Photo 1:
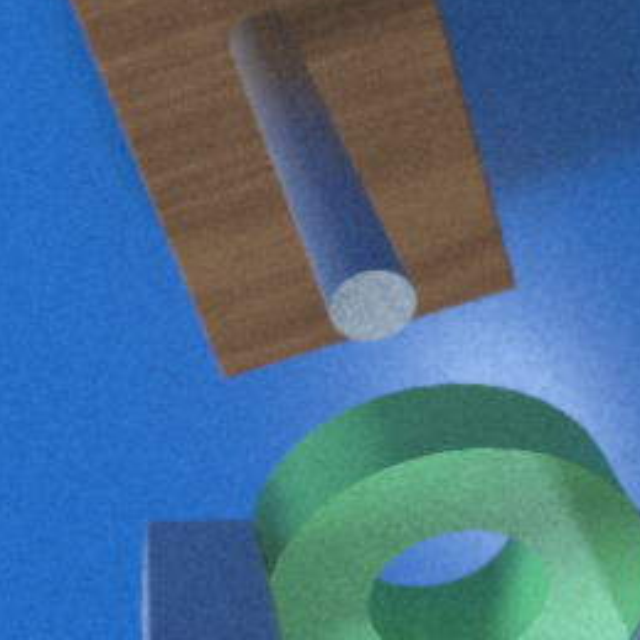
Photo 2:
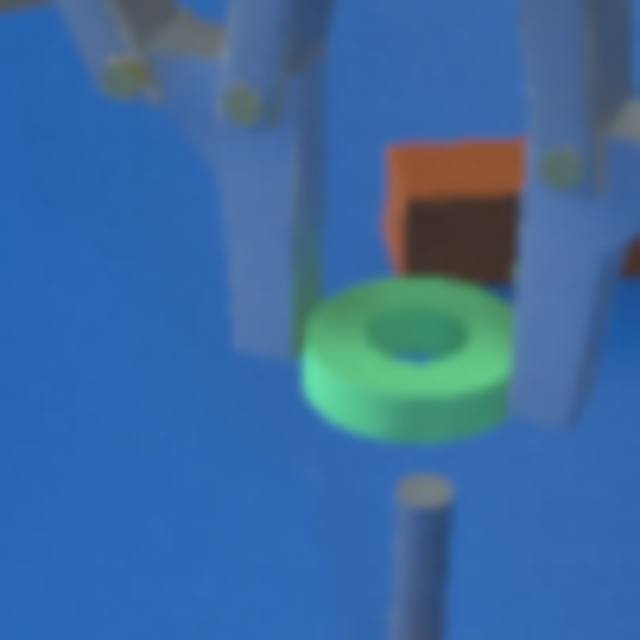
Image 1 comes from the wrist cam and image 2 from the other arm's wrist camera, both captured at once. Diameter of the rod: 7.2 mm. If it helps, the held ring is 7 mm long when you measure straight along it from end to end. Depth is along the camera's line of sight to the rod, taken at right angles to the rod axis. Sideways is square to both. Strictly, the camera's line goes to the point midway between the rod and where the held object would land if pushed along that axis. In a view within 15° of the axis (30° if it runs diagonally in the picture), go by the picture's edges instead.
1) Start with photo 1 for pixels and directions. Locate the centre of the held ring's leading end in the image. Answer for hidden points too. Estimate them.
(429, 524)
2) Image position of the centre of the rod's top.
(372, 306)
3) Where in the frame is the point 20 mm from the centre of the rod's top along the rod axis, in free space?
(446, 479)
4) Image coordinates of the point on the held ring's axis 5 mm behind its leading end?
(450, 579)
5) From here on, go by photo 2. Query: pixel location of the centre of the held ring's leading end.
(414, 382)
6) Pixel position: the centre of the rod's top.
(425, 490)
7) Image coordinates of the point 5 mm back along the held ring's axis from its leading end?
(416, 346)
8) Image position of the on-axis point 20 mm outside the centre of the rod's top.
(432, 355)
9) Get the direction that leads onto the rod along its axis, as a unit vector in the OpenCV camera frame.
[0.03, 0.80, 0.60]
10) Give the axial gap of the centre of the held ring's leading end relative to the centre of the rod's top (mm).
19.1 mm
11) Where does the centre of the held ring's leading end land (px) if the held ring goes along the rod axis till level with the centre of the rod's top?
(408, 511)
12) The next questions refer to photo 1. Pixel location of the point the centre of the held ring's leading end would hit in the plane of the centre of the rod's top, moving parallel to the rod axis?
(363, 355)
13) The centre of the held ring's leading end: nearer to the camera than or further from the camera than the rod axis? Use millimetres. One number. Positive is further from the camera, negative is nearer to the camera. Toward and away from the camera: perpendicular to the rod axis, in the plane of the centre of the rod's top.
4.6
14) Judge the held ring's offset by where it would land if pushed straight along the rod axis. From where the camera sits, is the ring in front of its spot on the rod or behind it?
behind
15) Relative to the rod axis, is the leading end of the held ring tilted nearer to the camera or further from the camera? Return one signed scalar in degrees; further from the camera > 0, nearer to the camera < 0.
0
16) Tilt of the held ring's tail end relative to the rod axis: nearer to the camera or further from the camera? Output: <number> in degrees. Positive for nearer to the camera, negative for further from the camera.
0
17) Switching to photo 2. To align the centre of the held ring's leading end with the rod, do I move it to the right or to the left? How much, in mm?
right, 2.0 mm
